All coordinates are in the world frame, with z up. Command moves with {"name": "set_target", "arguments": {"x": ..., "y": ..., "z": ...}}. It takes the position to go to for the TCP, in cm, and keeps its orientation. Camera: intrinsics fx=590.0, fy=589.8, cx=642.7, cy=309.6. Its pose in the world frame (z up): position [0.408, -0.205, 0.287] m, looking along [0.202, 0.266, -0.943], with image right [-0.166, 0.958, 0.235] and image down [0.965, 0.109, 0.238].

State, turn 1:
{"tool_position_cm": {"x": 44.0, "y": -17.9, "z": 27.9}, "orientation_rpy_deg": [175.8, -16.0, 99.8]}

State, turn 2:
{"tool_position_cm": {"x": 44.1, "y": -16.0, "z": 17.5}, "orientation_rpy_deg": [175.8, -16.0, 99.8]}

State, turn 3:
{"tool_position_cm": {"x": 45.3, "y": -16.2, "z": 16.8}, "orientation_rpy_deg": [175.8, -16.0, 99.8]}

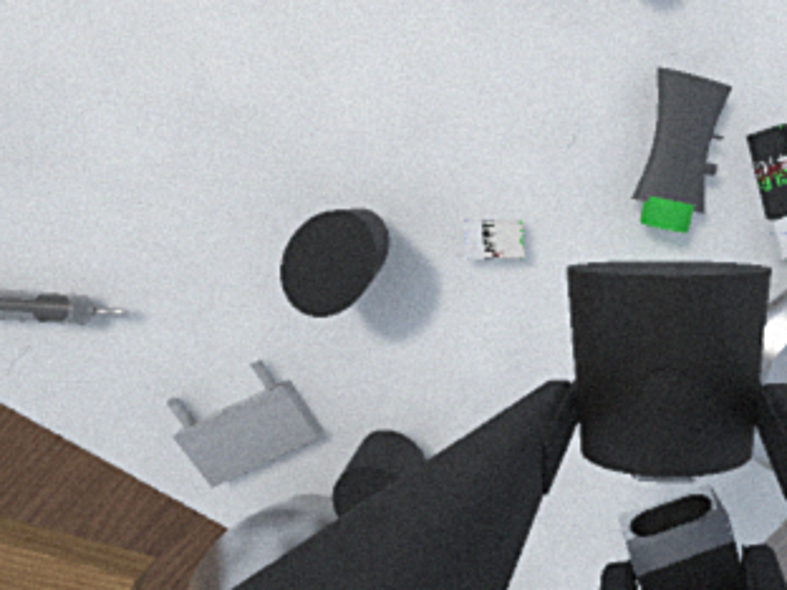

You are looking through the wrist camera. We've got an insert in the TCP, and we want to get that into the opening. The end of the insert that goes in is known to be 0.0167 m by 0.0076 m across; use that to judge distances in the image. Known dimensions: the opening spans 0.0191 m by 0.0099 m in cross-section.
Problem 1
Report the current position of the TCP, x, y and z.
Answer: {"x": 45.3, "y": -16.2, "z": 16.8}
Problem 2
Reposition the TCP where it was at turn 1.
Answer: {"name": "set_target", "arguments": {"x": 44.0, "y": -17.9, "z": 27.9}}
